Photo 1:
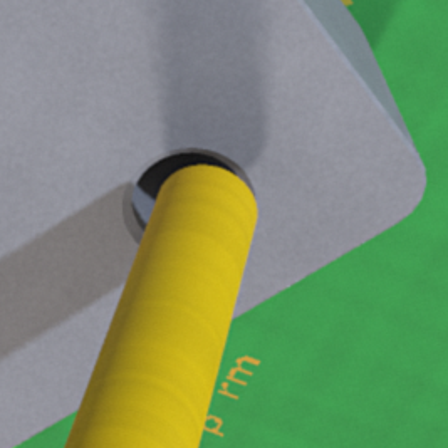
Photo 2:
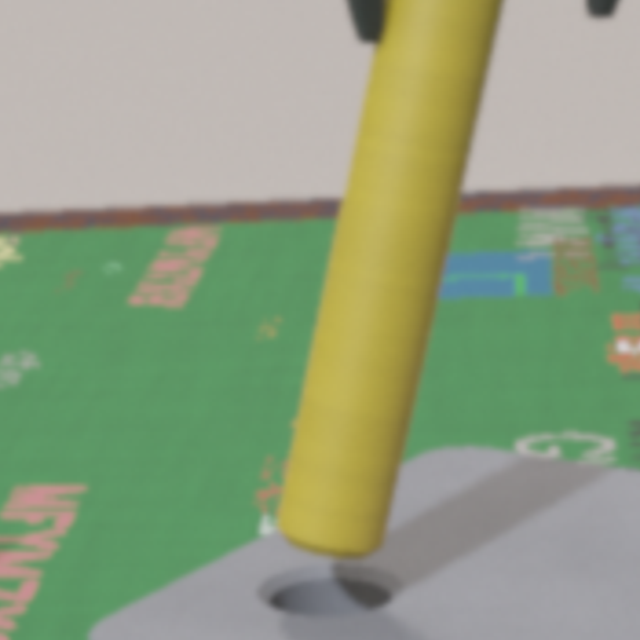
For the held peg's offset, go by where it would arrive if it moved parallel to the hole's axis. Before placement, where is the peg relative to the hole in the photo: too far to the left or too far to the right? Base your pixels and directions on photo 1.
It's too far to the right.
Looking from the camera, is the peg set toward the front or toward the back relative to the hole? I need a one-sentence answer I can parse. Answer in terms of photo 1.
It is set toward the front.
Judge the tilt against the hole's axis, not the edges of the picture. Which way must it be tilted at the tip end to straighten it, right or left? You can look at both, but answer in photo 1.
left
